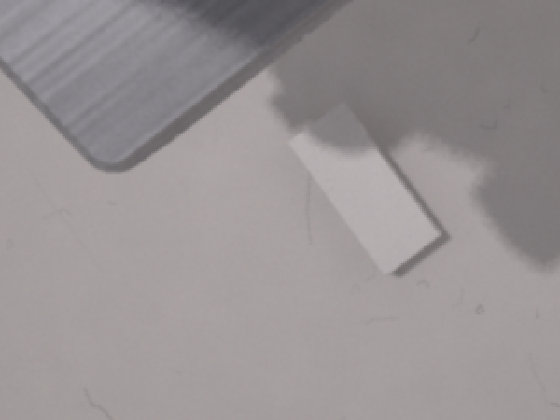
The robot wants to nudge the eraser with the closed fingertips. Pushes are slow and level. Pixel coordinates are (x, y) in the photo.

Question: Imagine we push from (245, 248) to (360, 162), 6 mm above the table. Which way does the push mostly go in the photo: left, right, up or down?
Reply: right

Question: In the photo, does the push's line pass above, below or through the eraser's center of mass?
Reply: Above it

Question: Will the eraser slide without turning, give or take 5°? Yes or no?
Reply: No
